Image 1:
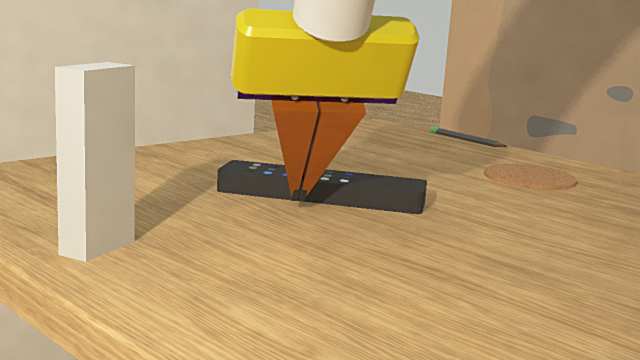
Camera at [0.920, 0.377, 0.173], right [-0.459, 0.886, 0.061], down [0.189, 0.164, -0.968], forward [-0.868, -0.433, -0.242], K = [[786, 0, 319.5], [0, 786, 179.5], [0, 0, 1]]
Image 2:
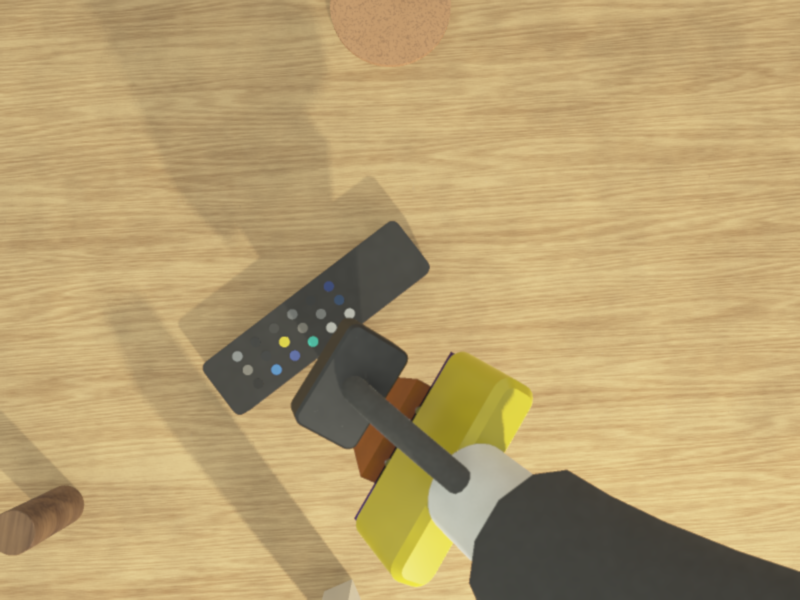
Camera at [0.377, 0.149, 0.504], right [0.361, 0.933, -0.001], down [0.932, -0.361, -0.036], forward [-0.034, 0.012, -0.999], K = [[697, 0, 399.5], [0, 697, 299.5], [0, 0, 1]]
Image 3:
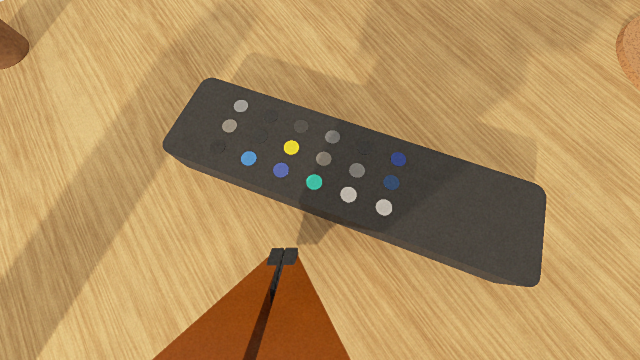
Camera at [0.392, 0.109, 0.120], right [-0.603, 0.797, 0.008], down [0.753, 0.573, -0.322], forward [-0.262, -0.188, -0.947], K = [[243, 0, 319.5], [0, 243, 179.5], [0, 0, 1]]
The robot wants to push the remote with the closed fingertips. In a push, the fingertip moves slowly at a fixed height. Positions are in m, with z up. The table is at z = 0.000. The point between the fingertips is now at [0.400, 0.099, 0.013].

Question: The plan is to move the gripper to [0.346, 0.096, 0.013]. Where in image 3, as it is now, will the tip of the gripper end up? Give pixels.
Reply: [352, 165]

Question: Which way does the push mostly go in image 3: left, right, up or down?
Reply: up

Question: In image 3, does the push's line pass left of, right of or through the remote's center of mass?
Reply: Through it

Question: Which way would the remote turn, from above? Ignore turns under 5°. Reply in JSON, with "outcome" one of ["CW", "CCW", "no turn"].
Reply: {"outcome": "no turn"}

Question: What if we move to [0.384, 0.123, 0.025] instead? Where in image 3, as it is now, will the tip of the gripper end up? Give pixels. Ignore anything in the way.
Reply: [358, 268]
